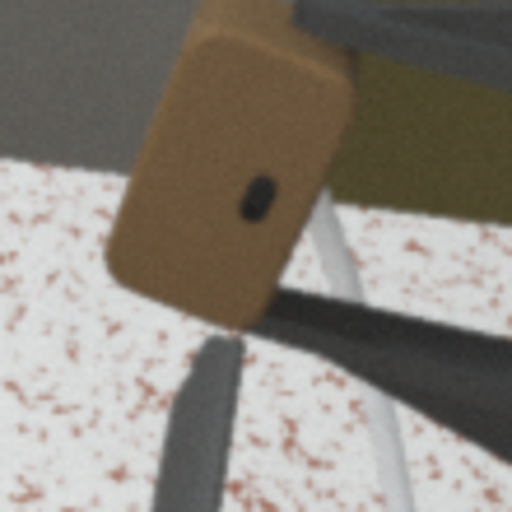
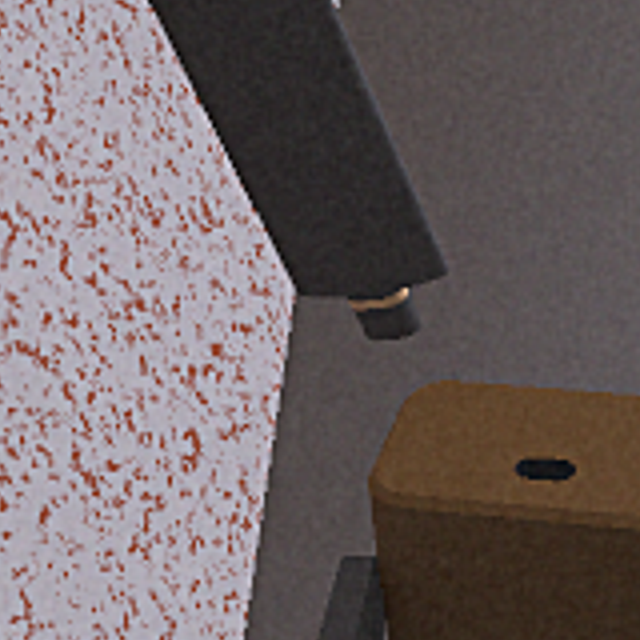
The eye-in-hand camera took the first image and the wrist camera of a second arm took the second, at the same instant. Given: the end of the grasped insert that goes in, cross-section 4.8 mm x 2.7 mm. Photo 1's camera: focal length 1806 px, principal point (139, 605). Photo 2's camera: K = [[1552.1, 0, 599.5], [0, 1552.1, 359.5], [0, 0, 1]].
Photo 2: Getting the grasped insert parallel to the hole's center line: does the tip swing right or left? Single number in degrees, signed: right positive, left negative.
-16.6

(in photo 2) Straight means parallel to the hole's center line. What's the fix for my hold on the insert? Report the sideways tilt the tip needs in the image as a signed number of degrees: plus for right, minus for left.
-16.6°

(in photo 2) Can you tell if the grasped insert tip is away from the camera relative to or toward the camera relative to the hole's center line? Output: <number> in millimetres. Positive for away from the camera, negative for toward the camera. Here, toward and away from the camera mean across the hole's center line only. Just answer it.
2.3

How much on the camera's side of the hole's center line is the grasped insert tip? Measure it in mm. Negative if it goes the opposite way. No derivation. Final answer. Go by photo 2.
-2.3
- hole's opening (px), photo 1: (258, 199)
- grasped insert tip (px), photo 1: (211, 351)
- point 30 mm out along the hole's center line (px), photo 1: (239, 316)
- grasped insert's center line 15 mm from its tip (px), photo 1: (193, 459)
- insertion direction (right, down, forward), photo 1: [0.11, -0.52, 0.85]
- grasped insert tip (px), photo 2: (395, 329)
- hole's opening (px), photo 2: (545, 469)
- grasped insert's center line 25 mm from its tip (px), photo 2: (257, 39)
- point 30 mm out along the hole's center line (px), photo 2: (528, 129)
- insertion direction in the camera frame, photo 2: [0.02, 0.83, 0.55]
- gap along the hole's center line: 12.9 mm
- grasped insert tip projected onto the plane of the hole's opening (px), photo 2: (409, 463)
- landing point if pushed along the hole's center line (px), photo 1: (221, 300)
